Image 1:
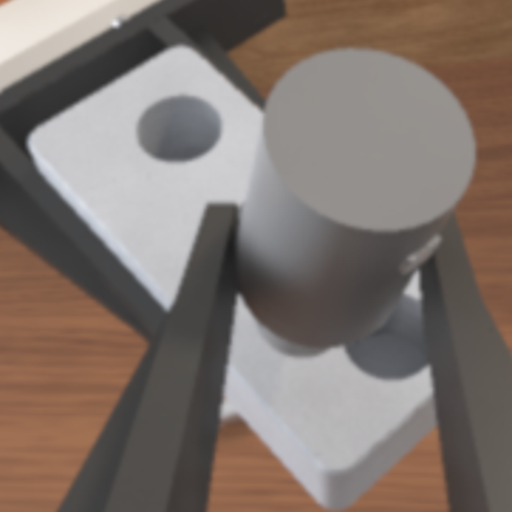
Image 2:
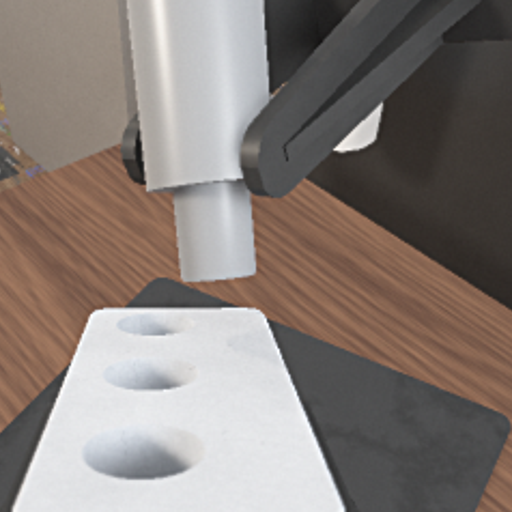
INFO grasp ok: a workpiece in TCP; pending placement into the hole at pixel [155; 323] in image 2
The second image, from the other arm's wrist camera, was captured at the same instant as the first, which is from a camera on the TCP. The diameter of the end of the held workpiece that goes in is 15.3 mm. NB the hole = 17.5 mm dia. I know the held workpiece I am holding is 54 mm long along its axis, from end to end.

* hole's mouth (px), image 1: (390, 334)
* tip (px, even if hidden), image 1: (300, 315)
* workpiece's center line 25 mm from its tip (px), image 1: (327, 246)
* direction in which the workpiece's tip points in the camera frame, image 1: [-0.22, 0.50, 0.84]
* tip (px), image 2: (218, 277)
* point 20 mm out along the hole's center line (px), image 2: (153, 232)
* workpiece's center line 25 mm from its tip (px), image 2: (207, 149)
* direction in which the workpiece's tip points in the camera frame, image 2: [0.10, 0.97, 0.22]
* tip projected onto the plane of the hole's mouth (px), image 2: (217, 335)
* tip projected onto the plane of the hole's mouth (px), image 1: (301, 347)
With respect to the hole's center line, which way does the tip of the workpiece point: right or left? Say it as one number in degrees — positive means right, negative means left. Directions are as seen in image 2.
+5.6
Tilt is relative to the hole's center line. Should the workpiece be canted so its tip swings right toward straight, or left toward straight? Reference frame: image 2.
Left
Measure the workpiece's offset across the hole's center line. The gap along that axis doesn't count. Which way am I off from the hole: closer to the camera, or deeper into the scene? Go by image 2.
Closer to the camera.
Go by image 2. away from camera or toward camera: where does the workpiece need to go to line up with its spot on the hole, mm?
away from camera, 9 mm
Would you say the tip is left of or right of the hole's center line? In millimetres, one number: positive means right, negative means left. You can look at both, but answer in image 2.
+13
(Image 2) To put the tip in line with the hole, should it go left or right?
left
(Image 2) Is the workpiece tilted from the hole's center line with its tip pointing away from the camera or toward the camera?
toward
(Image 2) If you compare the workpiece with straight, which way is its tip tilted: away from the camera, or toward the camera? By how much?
Toward the camera, 9.3 degrees
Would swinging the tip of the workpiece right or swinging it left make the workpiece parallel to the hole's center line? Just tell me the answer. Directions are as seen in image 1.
right
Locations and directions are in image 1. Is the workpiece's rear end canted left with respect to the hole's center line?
no
